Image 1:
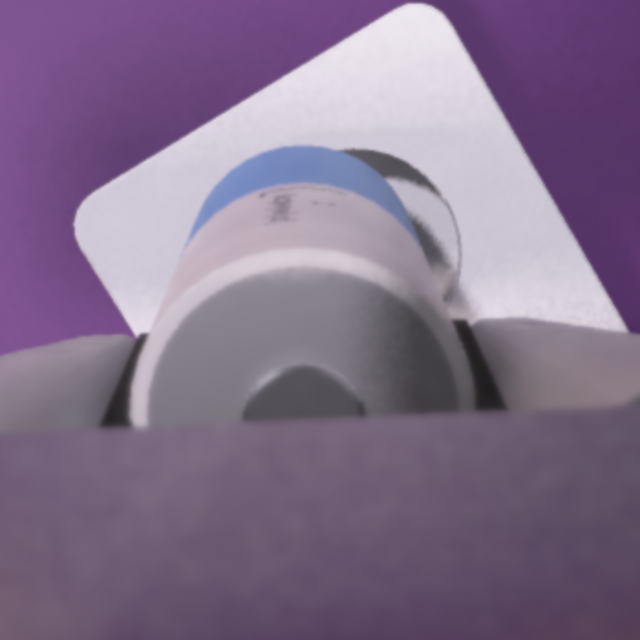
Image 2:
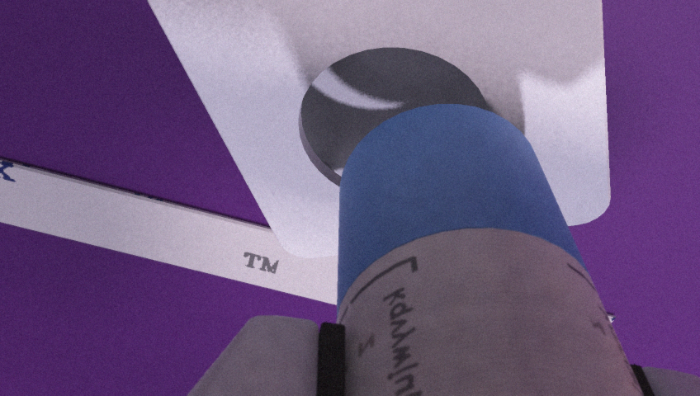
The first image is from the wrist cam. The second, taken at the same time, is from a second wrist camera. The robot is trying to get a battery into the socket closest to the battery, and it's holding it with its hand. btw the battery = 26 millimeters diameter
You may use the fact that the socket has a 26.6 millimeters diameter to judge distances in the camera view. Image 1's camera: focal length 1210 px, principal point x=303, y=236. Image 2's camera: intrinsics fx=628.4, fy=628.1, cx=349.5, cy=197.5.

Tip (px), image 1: x=303, y=256
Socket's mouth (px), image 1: x=355, y=257
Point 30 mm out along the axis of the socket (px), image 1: x=391, y=287
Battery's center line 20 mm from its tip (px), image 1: x=303, y=305
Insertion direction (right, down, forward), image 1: [-0.08, -0.08, 0.99]
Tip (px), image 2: x=438, y=191
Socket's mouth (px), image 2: x=393, y=132
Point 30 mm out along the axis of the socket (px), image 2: x=376, y=308
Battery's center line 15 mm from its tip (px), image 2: x=454, y=269
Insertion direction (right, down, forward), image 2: [0.11, -0.68, 0.72]
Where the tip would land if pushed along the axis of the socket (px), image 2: x=439, y=151
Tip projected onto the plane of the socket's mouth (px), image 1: x=297, y=249

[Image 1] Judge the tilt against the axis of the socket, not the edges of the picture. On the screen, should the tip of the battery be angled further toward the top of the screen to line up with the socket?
No

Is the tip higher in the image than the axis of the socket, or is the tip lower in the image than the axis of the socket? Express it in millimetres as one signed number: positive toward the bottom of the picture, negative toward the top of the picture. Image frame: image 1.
-1.0

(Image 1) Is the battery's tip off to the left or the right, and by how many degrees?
The right, 4°

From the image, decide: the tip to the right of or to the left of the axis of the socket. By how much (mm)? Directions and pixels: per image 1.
7.0 mm left

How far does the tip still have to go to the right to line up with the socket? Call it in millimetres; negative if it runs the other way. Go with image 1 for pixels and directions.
7.0

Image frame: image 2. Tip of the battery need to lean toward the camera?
Yes
